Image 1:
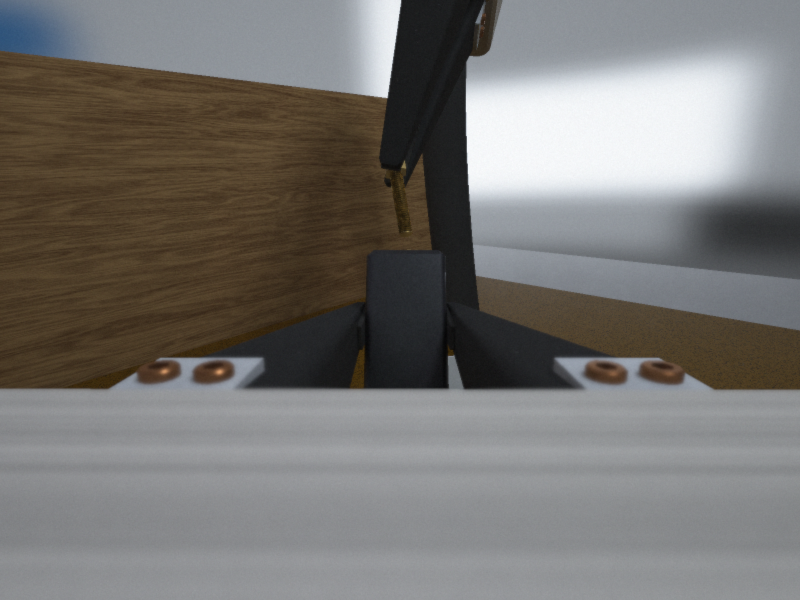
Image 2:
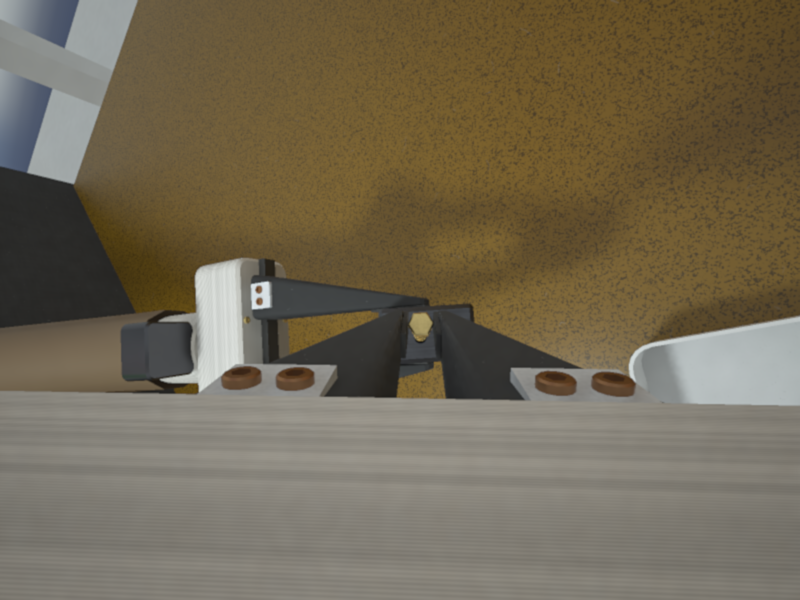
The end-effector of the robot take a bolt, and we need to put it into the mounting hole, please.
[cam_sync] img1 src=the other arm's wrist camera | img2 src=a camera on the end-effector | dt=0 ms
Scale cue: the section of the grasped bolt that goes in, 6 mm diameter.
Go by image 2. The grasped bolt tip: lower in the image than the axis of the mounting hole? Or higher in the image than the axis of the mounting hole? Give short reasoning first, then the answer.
Leading end at (420, 335), mounting hole at (420, 337)
Gap along the axis ≈ 14.6 mm
Pushed straight in, it lands at (420, 334)
Its miss has a component of 2.7 px up in the image
Scale that way ≈ 1.91 px/mm
Offset = 2.7 / 1.91 = 1.4 mm
Answer: higher
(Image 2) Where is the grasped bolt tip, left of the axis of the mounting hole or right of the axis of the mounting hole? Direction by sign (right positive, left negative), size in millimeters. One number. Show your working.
Leading end at (420, 335), mounting hole at (420, 337)
Gap along the axis ≈ 14.6 mm
Pushed straight in, it lands at (420, 334)
Its miss has a component of 0.1 px right
Scale that way ≈ 1.91 px/mm
Offset = 0.1 / 1.91 = 0.1 mm
Answer: +0.1
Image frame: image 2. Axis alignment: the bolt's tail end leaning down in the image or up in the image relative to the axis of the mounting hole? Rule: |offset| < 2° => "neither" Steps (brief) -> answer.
Leading end at (420, 335)
30 mm back along its center line: (420, 325)
If it were straight, that would be at (420, 336)
The difference has a component of 10.8 px up in the image
At about 2.4 px/mm, that's 10.8 / 2.4 = 4.5 mm
Its tail end leans asin(4.5 / 30) = 9° that way, so its leading end points down in the image
Answer: up
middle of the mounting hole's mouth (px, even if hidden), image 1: (409, 266)
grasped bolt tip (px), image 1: (406, 234)
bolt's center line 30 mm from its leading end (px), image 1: (395, 173)
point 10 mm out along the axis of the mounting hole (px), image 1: (409, 244)
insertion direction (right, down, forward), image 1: [0.00, 0.97, -0.25]
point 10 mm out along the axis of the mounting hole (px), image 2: (420, 338)
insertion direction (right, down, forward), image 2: [0.05, 0.07, 1.00]
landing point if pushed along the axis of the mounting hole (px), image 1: (406, 266)
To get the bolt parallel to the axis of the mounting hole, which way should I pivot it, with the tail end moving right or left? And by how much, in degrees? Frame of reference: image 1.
right, 9°
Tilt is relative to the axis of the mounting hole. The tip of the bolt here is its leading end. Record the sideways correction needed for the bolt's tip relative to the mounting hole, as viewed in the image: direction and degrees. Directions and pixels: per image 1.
Left, 9°
